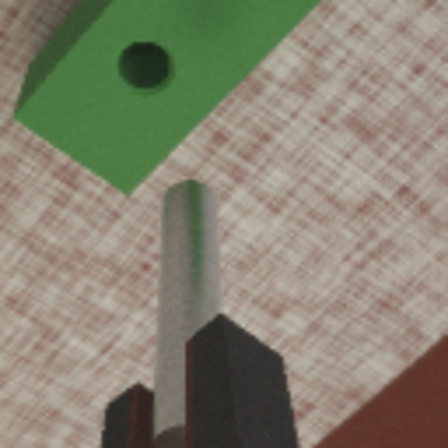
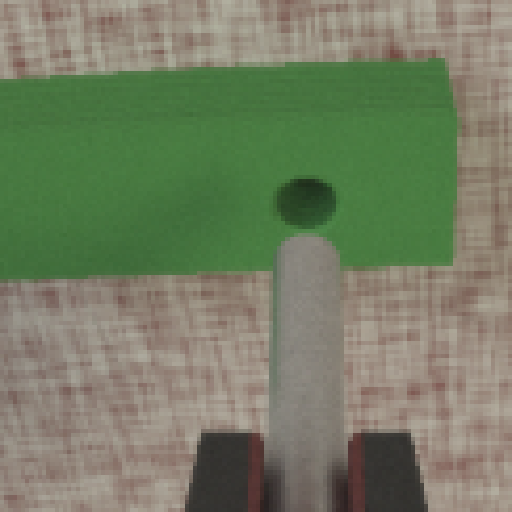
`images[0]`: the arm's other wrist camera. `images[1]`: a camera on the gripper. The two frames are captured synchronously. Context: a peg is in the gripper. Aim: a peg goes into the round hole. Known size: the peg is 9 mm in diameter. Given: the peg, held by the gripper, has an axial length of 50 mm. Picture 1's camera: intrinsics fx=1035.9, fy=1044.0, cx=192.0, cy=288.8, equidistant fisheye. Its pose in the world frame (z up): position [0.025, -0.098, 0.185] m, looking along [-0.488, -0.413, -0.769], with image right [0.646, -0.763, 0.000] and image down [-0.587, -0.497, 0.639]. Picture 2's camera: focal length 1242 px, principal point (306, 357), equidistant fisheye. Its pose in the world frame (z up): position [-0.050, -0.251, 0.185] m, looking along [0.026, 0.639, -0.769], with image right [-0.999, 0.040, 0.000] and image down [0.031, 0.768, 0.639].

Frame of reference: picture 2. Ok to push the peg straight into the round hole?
No. Move the peg 1.1 cm farther from the camera. Then guide it straight in.
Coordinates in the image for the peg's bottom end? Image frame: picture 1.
(189, 204)
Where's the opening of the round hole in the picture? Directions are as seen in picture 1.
(143, 68)
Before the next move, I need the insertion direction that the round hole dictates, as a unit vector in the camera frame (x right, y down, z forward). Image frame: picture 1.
[0.00, -0.64, 0.77]
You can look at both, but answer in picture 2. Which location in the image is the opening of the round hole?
(306, 207)
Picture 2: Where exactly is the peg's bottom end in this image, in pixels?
(306, 263)
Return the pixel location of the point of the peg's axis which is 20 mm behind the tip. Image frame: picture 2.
(306, 360)
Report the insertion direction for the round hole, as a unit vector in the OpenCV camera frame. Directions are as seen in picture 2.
[0.00, -0.64, 0.77]
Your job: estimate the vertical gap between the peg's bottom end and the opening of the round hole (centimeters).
3.1
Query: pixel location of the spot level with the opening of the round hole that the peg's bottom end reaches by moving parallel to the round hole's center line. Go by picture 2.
(306, 145)
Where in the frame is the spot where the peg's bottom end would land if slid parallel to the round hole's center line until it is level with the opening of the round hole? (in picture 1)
(190, 105)
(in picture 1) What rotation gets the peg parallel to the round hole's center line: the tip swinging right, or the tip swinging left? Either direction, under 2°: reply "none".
none
